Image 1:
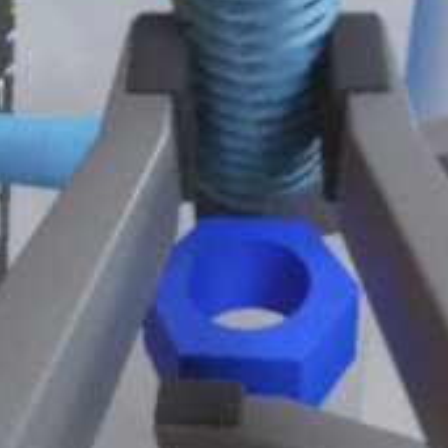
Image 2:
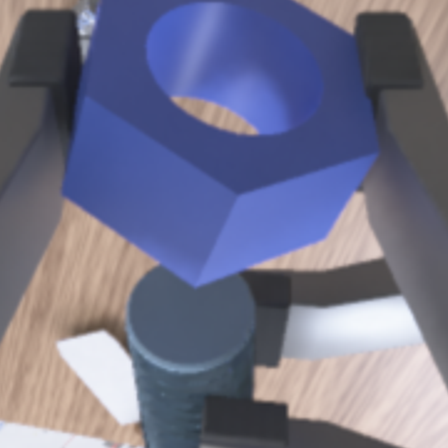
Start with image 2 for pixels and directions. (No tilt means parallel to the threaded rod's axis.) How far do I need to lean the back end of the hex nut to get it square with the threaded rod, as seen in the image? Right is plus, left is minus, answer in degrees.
-16.5°

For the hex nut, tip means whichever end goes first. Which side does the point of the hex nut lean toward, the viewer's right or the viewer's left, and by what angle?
The viewer's left, 16.5°

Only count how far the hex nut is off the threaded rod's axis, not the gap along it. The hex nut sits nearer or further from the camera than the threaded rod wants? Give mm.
Further, 1 mm.

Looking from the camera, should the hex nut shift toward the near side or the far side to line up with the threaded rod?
Near side

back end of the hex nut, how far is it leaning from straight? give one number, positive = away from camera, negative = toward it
-2.6°

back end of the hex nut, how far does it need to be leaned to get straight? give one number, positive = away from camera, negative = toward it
+2.6°

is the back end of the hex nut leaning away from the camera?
no

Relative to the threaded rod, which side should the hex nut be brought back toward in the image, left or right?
Left

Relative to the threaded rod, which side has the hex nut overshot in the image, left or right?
Right
